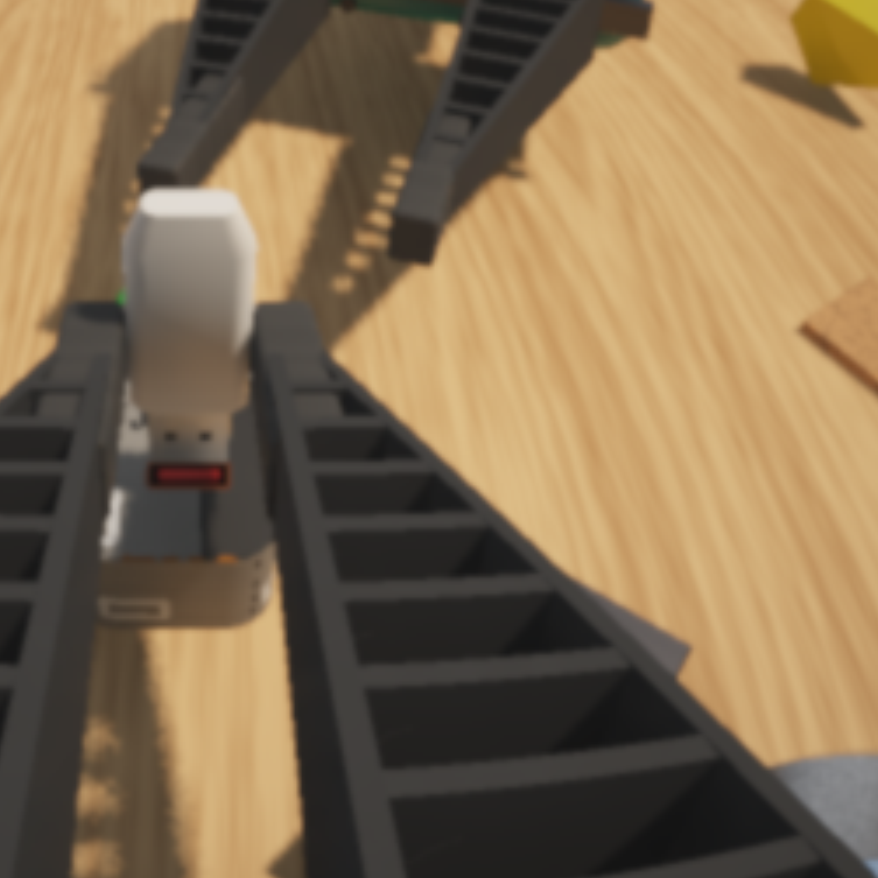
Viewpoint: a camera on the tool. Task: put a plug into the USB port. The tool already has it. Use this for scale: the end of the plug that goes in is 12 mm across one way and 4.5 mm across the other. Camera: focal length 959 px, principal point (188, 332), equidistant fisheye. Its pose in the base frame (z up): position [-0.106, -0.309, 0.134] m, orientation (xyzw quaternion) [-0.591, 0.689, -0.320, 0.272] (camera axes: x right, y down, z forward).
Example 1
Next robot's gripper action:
It's lined up and straight, so slide it straight in.

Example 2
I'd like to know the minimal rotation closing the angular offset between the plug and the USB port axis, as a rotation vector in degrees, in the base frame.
[0, 0, 0]

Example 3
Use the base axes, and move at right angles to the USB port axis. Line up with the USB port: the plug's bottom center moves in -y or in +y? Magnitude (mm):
0.1 mm -y

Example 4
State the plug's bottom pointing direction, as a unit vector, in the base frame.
[0.00, 0.00, -1.00]

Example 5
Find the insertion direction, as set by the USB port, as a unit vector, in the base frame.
[0.00, 0.00, -1.00]
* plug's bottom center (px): (187, 451)
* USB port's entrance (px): (188, 474)
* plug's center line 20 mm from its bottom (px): (188, 354)
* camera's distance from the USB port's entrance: 15.2 cm
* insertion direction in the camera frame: [0.00, 0.76, 0.65]
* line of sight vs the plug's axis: 43 degrees
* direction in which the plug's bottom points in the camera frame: [-0.01, 0.76, 0.65]
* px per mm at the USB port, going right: 6.3
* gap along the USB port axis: 5.6 mm
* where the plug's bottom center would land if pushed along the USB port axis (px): (187, 475)
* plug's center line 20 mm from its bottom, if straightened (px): (188, 354)
